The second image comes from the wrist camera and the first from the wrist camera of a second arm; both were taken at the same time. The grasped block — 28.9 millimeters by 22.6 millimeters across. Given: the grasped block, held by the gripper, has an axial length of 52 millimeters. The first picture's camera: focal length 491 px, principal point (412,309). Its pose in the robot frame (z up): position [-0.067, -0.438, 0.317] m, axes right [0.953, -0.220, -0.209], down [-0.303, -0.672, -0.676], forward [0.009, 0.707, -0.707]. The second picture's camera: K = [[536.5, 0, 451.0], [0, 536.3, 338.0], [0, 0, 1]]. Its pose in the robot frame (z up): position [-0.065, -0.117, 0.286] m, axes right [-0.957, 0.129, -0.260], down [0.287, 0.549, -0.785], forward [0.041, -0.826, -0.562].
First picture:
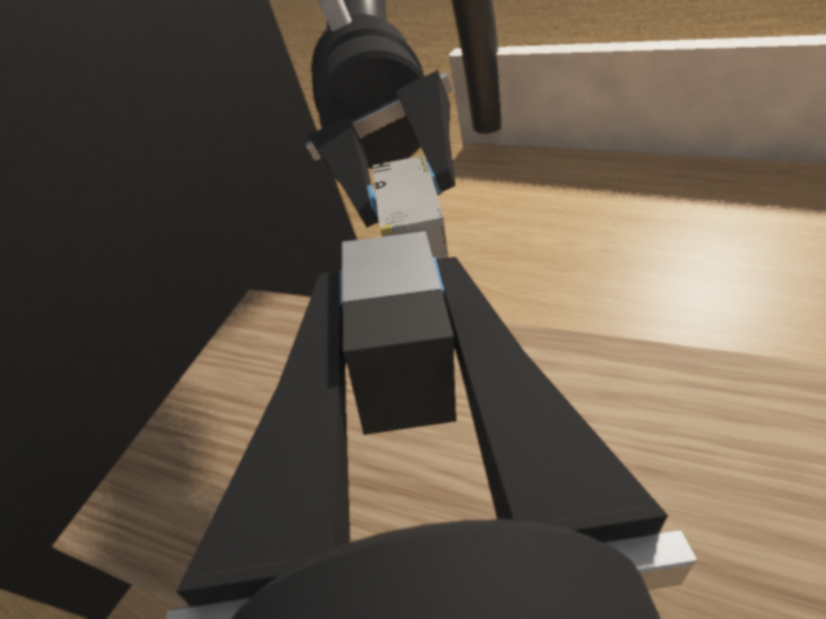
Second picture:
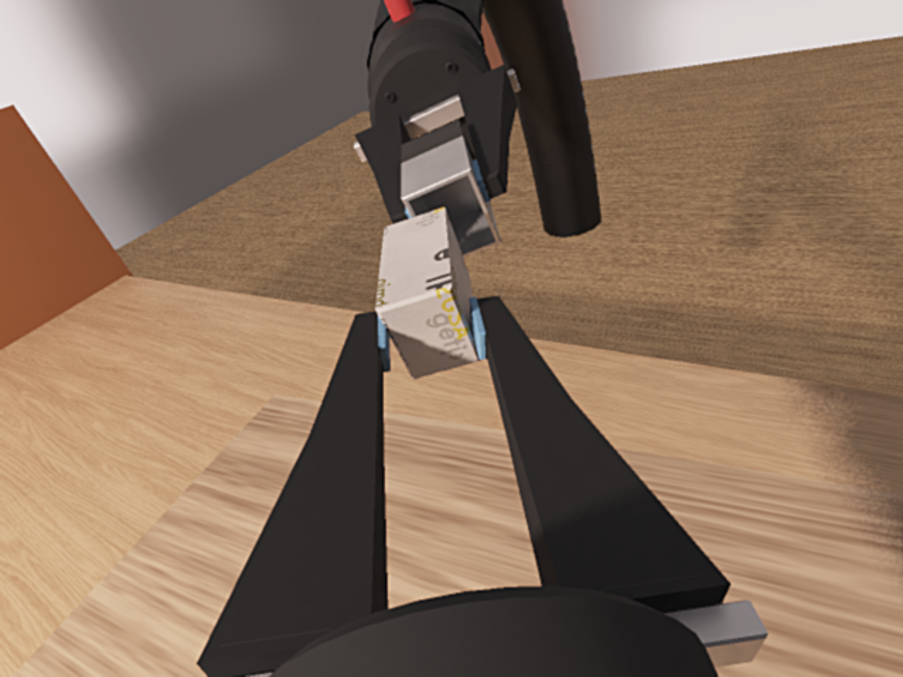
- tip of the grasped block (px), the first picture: (418,257)
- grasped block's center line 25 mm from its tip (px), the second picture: (429,287)
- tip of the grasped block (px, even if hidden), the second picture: (428,250)
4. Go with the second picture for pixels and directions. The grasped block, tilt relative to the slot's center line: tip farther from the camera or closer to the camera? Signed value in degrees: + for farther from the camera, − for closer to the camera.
2.6
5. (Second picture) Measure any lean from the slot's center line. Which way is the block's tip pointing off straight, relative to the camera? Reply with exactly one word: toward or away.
away
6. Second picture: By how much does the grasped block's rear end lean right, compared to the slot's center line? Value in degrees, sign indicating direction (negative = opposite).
-1.2
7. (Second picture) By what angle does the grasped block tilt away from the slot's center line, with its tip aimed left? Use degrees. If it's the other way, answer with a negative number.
-1.2
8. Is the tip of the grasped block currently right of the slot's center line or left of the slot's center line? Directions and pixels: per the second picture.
left
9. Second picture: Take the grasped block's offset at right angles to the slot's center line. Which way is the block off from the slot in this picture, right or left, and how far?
Left, 10.5 mm
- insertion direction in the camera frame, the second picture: [-0.07, -0.65, 0.76]
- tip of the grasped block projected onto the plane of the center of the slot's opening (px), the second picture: (427,234)
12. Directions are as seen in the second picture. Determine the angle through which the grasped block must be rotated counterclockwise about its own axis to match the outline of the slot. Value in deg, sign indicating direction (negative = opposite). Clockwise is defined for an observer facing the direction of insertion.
4.5
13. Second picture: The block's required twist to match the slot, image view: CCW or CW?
CCW
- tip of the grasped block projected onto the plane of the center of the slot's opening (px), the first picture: (422,275)
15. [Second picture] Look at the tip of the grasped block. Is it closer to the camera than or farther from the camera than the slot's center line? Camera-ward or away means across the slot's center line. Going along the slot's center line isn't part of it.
farther
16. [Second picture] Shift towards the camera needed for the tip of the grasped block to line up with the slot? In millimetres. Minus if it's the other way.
4.2
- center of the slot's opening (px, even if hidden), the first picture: (389,277)
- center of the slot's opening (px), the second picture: (453,222)
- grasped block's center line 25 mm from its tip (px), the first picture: (410,222)
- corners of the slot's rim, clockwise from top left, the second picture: (407,201), (467,175), (496,241), (440,263)
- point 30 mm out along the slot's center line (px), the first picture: (383,234)
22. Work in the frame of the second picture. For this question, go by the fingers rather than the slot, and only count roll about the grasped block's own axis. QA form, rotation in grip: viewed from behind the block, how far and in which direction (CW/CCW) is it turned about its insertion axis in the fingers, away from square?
14.1° CCW
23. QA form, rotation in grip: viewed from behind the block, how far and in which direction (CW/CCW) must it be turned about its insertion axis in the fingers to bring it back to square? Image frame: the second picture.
14.1° CW
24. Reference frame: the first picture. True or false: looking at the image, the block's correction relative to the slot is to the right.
False
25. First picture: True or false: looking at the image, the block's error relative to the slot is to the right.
True
